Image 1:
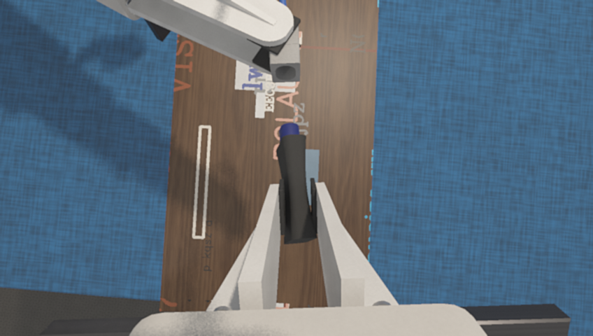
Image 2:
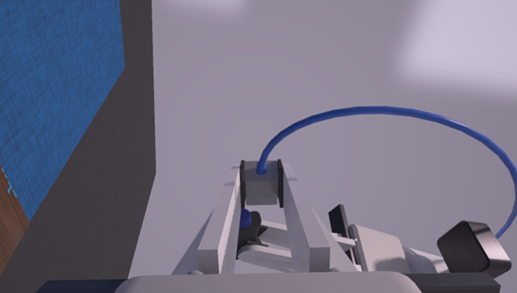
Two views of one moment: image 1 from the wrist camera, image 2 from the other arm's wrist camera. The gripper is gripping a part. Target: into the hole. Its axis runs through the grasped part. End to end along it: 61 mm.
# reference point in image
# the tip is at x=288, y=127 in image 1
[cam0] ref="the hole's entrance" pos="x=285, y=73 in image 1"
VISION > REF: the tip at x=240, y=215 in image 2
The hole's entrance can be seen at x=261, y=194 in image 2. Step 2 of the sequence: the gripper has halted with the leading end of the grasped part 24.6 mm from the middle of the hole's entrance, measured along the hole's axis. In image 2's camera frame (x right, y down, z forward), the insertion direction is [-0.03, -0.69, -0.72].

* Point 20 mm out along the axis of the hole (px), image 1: x=286, y=108
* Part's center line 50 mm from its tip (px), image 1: x=297, y=218
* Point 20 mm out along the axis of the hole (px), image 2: x=262, y=211
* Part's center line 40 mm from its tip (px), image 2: x=244, y=239
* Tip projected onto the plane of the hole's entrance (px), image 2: x=237, y=194
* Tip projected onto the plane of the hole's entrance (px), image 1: x=287, y=87

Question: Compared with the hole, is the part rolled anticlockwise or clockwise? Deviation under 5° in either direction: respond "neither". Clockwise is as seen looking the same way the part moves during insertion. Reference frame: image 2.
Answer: Clockwise

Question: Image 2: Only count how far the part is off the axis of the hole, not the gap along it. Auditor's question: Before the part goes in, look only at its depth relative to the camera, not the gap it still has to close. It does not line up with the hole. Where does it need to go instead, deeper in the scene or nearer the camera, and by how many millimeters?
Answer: Nearer the camera, 1.4 mm

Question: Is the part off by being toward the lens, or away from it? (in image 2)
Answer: Away from the lens, 1.4 mm.

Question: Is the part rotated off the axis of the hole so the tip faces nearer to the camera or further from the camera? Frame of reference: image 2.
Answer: Nearer

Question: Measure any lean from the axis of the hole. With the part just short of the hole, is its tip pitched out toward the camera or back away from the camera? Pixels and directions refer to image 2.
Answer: Out toward the camera

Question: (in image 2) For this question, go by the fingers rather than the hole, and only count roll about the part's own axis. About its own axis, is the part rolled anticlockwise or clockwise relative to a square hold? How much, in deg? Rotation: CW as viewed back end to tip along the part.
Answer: Clockwise, 13°

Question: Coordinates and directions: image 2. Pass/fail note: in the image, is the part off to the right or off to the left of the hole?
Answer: Off to the left

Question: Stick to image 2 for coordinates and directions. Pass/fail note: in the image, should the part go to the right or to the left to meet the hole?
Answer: To the right
